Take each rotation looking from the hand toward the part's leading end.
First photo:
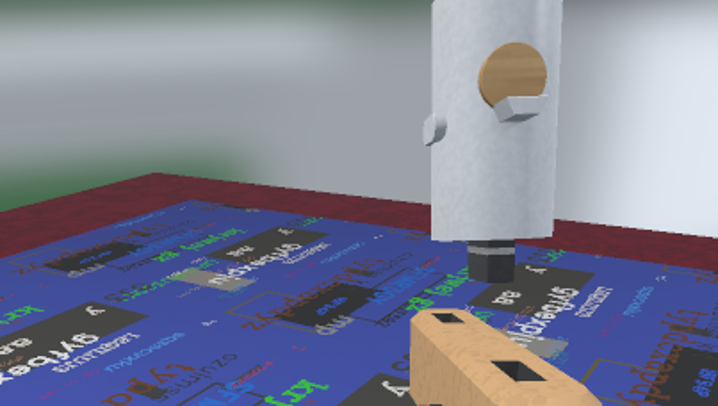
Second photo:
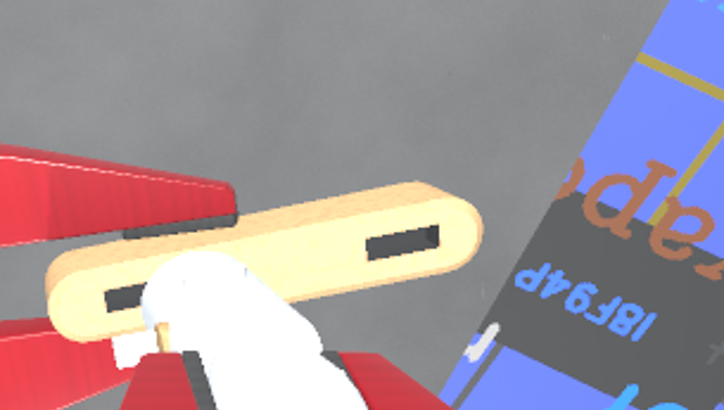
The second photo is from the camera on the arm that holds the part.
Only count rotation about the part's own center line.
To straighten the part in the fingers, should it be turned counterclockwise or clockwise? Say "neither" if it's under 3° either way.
clockwise
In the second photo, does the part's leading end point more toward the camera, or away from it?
away
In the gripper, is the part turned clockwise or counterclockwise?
counterclockwise
